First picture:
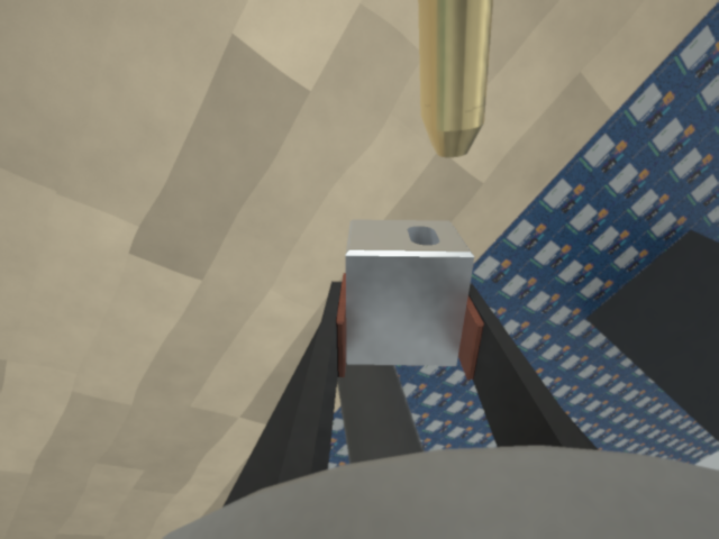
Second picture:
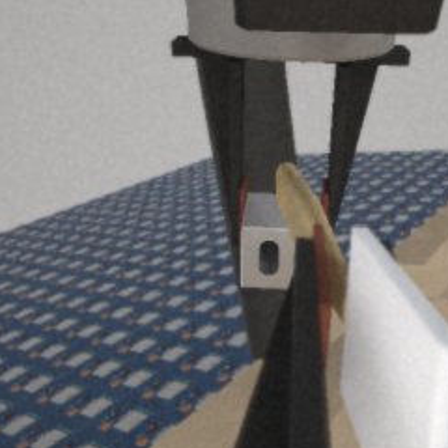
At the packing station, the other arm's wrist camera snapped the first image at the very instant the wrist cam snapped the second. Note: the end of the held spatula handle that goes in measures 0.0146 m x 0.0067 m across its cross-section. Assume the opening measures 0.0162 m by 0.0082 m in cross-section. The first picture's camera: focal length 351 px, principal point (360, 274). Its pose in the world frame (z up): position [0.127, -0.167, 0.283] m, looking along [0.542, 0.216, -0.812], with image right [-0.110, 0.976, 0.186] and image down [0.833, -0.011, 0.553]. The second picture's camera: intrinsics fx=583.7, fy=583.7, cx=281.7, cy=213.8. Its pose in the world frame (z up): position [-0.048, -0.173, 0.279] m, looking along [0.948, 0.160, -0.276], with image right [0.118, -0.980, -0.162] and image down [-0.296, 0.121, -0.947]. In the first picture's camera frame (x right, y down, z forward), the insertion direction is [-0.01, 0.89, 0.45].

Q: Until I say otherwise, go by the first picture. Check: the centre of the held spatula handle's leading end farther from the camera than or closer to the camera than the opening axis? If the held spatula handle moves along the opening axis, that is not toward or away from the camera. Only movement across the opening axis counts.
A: Closer
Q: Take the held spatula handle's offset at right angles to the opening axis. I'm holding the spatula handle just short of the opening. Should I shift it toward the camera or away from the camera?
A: I should shift it away from the camera.
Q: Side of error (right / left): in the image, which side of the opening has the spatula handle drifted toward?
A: Right
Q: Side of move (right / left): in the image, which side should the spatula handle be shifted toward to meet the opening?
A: Left
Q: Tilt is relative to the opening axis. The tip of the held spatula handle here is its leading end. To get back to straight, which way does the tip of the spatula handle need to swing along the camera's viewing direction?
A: Toward the camera
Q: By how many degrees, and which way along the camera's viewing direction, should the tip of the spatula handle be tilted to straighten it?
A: 9° toward the camera
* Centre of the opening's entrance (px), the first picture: (423, 235)
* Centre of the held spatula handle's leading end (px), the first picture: (448, 148)
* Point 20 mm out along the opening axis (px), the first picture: (429, 163)
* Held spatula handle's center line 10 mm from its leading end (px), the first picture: (450, 66)
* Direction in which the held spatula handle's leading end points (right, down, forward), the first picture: [0.12, 0.82, 0.56]
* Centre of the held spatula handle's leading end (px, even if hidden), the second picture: (285, 181)
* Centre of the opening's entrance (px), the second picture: (268, 258)
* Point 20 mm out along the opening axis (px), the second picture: (266, 283)
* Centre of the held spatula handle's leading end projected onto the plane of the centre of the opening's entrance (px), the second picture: (286, 154)
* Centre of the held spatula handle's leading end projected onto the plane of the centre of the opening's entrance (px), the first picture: (429, 321)
